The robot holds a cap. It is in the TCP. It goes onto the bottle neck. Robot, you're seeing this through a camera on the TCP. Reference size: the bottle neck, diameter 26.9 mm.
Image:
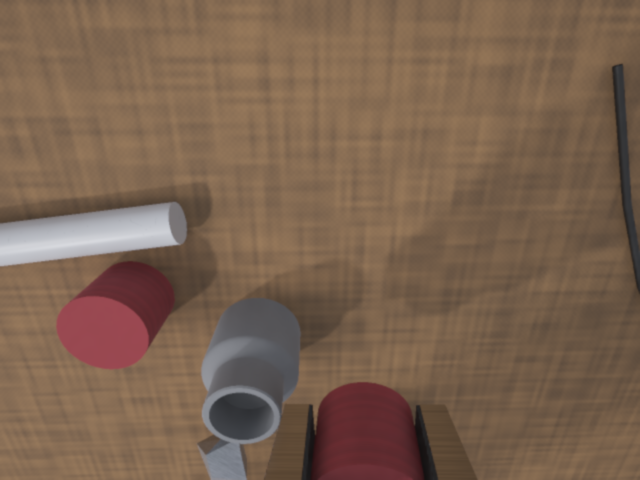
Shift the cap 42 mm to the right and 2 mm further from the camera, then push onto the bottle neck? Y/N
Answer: No. That move goes the wrong way. Swing the cap's rear end 6 degrees to the right, pivoting on its leading end. Shift the cap 42 mm to the left and 2 mm further from the camera. Then push it straight on.
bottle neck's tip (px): [241, 417]
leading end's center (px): [364, 417]
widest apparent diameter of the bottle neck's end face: 76 px
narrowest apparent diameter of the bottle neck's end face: 55 px
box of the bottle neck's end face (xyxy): [203, 388, 279, 443]
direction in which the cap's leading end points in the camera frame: [0.08, -0.38, 0.92]
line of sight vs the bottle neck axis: 49 degrees
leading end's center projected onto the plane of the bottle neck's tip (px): [363, 412]
